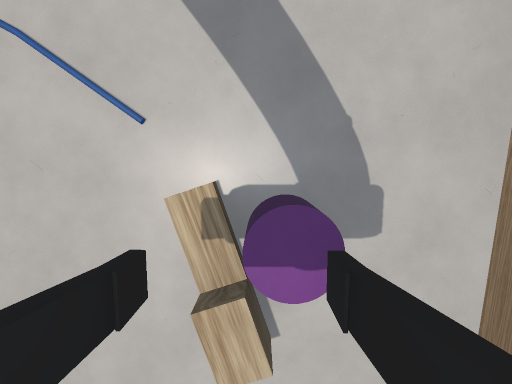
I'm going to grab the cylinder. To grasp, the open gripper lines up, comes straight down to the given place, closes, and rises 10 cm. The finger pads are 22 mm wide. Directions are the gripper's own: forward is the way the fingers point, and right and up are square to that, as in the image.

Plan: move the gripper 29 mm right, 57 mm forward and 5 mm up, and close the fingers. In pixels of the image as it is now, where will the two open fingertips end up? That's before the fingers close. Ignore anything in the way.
(229, 229) and (348, 230)

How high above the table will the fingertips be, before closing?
31 mm

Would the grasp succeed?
Yes.
